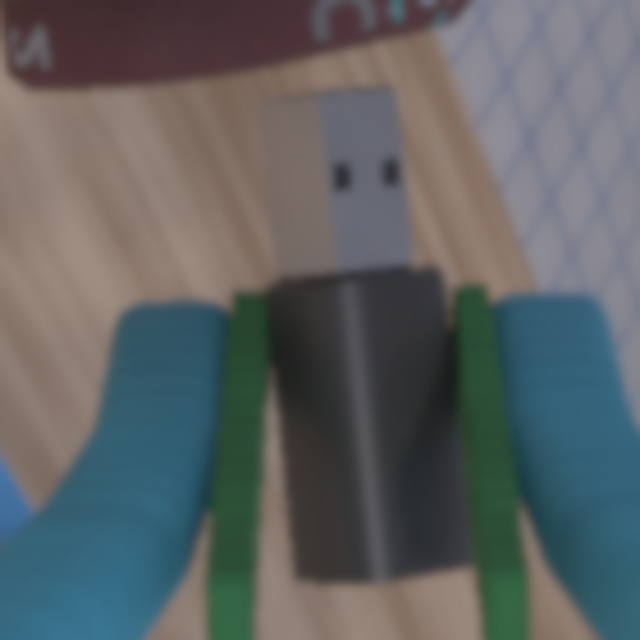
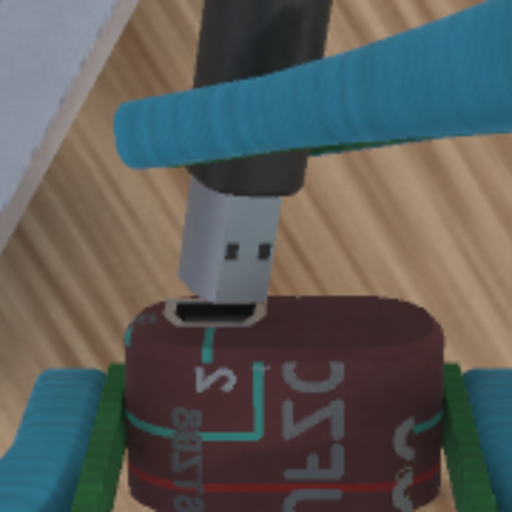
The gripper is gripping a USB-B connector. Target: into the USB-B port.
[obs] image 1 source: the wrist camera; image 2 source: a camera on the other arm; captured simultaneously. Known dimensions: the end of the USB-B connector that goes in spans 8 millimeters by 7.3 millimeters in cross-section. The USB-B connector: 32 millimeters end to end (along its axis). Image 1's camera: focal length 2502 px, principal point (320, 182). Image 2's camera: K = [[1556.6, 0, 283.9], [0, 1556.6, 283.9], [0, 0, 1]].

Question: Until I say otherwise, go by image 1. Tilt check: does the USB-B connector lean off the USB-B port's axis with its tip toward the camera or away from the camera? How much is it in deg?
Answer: away, 10 degrees

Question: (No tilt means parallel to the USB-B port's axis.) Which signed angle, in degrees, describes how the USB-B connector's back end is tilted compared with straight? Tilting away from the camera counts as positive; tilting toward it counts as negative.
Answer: -10°

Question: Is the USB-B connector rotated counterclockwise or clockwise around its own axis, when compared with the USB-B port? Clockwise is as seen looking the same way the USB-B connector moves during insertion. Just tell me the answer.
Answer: counterclockwise

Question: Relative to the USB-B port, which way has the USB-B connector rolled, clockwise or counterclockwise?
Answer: counterclockwise

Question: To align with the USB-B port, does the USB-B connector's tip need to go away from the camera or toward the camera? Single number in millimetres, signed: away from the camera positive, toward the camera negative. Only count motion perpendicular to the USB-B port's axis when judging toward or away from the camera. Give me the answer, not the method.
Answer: 4.1

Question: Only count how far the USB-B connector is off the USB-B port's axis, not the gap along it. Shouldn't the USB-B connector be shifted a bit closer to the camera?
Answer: No

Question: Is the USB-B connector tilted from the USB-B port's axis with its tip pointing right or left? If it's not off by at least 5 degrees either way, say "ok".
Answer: ok

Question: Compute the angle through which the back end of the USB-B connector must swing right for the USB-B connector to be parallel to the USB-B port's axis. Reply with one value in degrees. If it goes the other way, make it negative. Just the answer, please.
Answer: 1

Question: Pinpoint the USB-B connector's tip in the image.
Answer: (333, 93)

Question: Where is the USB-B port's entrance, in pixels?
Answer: (286, 39)

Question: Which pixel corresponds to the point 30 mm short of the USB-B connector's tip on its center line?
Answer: (381, 545)

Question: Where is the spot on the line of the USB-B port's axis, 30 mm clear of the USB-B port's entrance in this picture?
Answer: (342, 467)

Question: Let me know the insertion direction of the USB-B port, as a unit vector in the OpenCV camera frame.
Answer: [-0.13, -0.98, -0.14]

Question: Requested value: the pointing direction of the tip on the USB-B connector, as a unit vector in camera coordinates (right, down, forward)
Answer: [-0.11, -0.99, 0.03]

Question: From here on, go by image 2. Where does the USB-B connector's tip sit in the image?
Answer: (226, 291)

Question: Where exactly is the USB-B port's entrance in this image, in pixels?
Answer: (214, 312)

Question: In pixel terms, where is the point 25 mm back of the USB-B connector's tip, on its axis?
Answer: (260, 50)

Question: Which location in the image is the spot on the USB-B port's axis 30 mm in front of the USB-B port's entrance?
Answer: (211, 25)

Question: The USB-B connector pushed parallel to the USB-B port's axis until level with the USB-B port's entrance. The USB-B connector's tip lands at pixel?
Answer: (226, 325)

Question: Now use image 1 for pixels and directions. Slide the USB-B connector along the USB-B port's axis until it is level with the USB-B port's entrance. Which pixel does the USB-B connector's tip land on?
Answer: (326, 38)

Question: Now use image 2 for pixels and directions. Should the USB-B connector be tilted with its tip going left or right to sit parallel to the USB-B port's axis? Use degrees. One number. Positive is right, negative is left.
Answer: 8

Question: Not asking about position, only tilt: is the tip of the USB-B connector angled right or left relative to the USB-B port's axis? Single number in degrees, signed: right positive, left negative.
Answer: -8
